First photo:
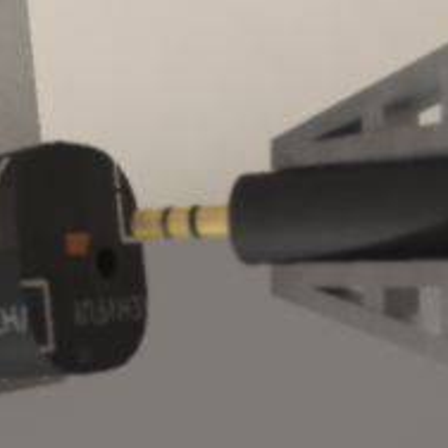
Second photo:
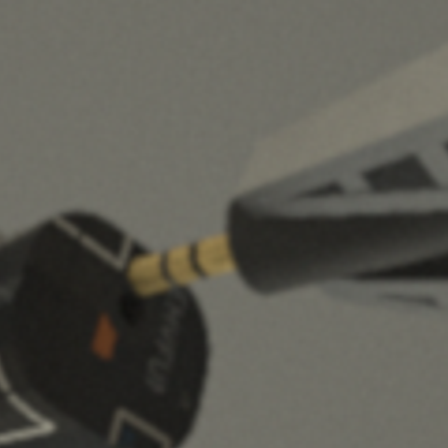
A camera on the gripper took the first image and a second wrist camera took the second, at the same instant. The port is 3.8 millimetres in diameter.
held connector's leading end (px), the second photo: [137, 277]
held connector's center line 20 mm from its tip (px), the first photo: [302, 216]
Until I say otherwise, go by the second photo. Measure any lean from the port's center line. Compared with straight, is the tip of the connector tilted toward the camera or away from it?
The tip is tilted 6° toward the camera.
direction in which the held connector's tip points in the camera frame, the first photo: [-0.83, 0.00, 0.56]
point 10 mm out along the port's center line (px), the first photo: [178, 251]
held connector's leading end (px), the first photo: [136, 224]
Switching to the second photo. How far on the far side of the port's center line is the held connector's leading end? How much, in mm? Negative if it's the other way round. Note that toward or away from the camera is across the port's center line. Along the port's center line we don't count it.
-3
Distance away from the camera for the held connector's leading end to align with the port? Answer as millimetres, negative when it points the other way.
3
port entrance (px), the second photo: [131, 308]
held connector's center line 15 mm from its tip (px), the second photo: [265, 241]
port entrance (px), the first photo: [106, 262]
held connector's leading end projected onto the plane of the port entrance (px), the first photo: [104, 230]
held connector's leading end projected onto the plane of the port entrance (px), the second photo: [106, 288]
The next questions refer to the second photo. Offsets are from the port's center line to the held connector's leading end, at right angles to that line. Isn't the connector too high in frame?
Yes
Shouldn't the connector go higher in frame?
No
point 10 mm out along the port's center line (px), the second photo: [202, 285]
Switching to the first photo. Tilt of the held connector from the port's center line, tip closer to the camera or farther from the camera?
closer
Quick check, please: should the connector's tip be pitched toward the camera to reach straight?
No
